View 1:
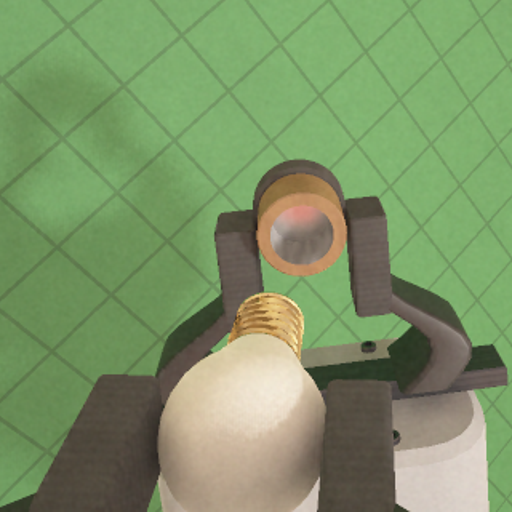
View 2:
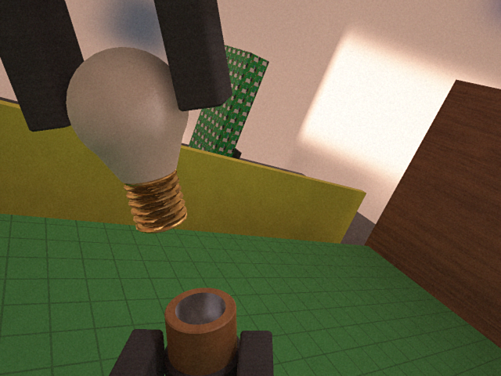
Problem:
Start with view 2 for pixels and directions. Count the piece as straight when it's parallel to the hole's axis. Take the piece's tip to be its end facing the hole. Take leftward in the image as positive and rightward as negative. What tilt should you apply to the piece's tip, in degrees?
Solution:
9°
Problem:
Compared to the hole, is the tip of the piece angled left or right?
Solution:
Right.
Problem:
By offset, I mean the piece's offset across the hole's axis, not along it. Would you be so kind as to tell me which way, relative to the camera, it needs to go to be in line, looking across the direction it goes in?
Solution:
Away from the camera
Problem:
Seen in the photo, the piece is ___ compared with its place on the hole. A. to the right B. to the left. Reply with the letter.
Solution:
B
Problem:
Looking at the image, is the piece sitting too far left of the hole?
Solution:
Yes
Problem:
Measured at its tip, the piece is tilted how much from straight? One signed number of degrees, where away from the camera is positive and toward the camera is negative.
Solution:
+3°
